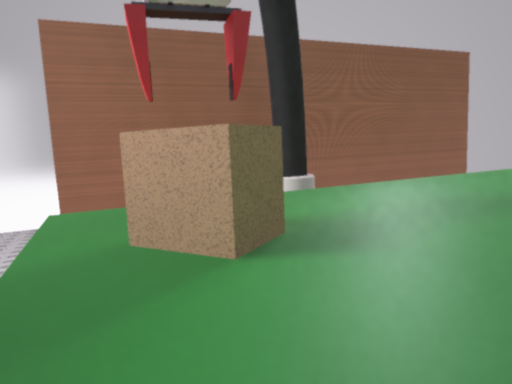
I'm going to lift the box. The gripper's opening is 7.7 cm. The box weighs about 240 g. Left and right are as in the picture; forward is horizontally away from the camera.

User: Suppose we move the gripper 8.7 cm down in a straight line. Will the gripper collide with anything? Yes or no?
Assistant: Yes
